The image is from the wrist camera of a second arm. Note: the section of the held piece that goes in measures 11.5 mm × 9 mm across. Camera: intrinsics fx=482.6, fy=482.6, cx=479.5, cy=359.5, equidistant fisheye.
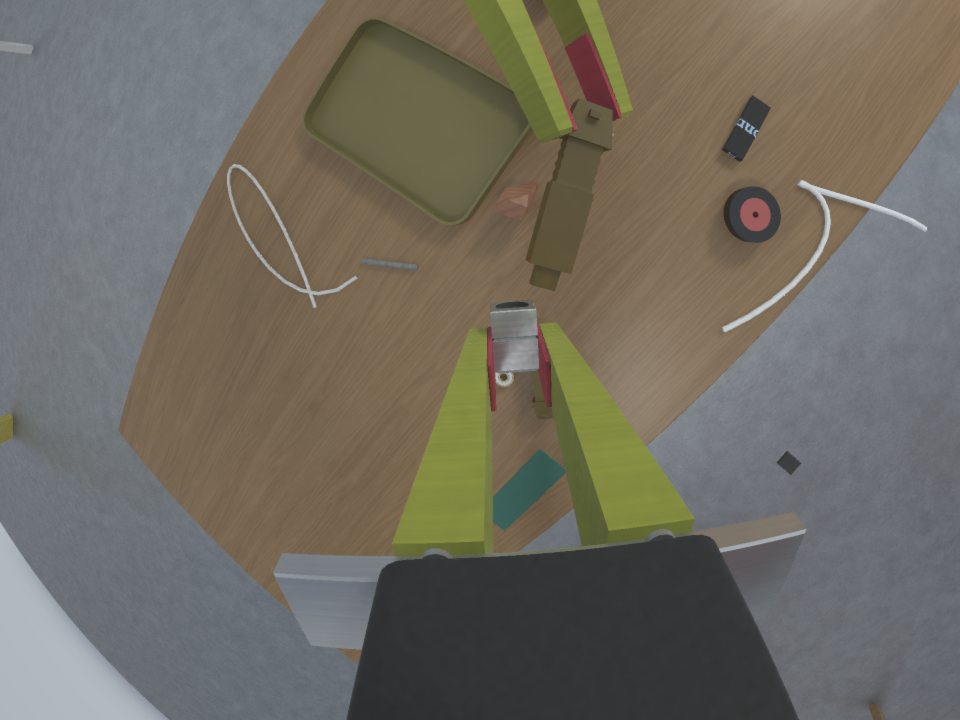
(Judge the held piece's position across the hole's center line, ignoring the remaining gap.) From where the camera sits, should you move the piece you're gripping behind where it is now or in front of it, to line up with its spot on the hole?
In front

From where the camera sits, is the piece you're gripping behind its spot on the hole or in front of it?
Behind

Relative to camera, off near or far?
Far

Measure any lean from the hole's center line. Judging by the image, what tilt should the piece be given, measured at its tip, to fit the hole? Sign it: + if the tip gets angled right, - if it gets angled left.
19°

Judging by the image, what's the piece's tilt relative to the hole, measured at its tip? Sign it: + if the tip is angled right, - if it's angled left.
-19°

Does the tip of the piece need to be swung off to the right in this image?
Yes.

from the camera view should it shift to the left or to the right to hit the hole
to the left

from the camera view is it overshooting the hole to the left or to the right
to the right

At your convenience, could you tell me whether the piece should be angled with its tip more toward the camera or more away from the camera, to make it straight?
Away
